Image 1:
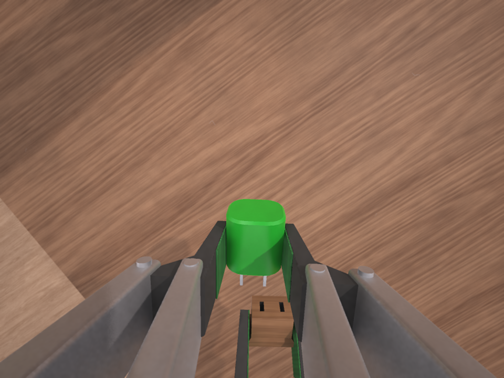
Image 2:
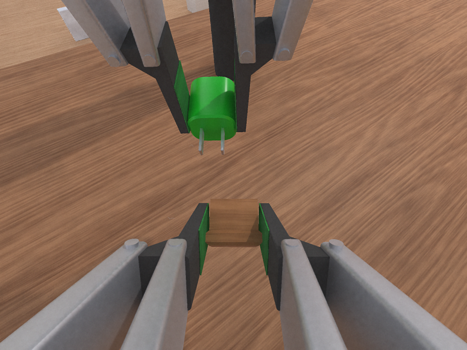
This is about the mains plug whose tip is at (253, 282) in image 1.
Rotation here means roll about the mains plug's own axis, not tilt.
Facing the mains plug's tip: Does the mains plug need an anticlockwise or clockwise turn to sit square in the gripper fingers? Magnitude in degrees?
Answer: 0°
